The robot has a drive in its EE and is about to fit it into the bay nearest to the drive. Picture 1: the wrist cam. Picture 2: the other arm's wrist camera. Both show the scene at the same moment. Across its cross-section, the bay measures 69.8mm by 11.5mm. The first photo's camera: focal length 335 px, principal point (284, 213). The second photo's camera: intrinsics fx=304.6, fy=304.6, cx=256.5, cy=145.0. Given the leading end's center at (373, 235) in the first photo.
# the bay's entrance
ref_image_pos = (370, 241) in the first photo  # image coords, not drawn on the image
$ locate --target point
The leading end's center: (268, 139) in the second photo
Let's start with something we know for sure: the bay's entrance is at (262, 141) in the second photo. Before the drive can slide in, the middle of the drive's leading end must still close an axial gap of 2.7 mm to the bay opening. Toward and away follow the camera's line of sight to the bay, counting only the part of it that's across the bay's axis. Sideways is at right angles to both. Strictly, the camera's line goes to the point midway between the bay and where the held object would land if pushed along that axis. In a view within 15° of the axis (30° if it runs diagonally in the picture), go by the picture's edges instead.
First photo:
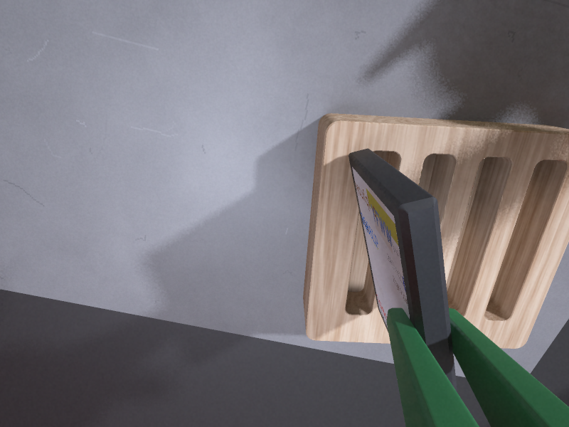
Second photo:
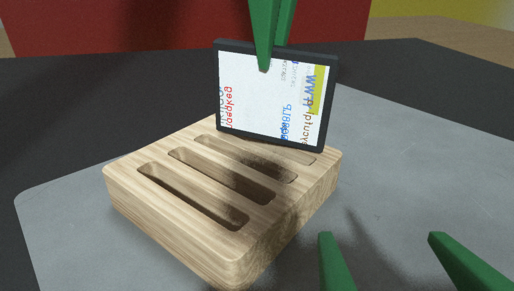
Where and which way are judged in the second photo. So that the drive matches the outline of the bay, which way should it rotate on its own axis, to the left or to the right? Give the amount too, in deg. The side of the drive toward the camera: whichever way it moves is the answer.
left, 18°

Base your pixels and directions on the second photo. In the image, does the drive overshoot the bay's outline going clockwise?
No.

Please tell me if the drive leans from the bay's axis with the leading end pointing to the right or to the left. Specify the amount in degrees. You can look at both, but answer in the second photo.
left, 1°

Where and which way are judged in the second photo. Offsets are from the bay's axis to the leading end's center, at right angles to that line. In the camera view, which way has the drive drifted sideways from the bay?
To the right

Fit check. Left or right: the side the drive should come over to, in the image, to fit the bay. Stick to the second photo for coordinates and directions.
Left

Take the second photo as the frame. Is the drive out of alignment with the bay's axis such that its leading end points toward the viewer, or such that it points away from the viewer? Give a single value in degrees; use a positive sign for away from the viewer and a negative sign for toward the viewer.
1

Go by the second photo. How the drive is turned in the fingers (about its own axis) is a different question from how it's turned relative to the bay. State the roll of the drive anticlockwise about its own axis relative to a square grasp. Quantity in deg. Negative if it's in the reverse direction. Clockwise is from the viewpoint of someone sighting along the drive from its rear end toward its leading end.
15

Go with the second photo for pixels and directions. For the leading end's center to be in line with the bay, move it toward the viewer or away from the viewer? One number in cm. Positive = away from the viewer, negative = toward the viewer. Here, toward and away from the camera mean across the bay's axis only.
0.23
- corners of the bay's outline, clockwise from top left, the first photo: (368, 150), (402, 152), (371, 315), (344, 314)
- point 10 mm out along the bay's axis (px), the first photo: (376, 254)
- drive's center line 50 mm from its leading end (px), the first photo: (427, 325)
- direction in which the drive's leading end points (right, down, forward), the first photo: [0.00, -0.36, 0.93]
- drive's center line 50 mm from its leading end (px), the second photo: (273, 55)
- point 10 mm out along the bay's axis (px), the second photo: (263, 126)
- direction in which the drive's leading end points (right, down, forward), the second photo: [-0.04, 0.84, 0.54]
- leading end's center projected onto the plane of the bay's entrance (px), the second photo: (267, 143)
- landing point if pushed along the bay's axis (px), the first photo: (371, 232)

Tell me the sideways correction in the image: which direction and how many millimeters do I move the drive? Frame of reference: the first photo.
Left, 2.2 mm

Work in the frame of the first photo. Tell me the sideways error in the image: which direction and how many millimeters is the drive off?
Right, 2.2 mm
